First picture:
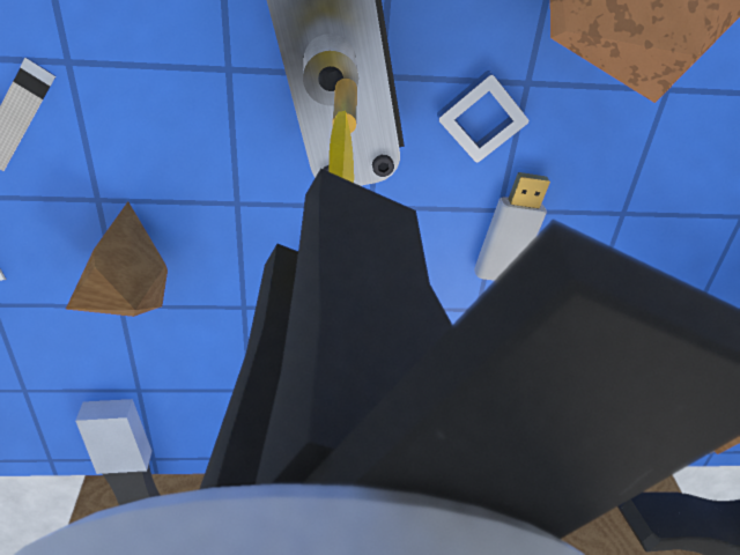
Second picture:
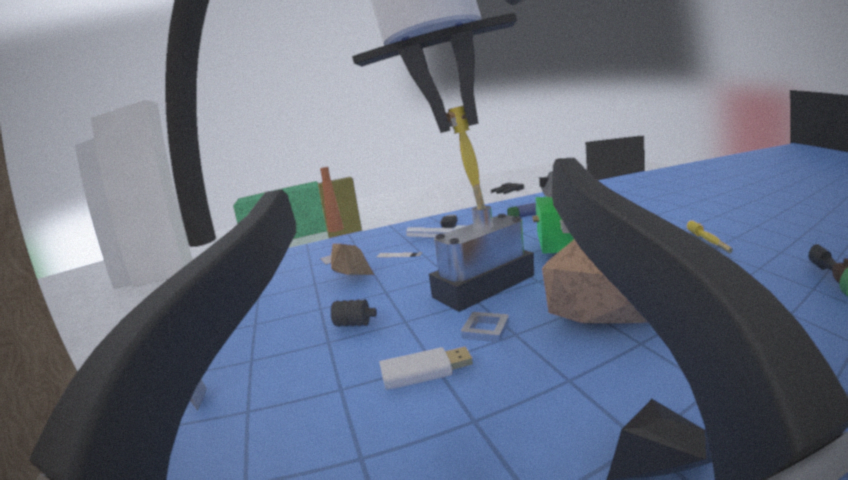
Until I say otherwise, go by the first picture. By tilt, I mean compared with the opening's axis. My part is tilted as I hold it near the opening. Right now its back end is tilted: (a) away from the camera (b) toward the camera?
a
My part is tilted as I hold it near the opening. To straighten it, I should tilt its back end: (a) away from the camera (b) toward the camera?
b
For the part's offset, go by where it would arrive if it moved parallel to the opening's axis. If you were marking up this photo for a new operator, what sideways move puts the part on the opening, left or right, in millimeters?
Left, 3.6 mm
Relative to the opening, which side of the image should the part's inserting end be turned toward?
Left
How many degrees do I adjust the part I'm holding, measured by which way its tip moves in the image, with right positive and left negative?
-4°
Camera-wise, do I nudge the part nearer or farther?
nearer
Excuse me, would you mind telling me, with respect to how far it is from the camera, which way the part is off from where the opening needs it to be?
Too far from the camera
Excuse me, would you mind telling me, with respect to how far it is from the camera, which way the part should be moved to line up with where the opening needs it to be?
Nearer the camera
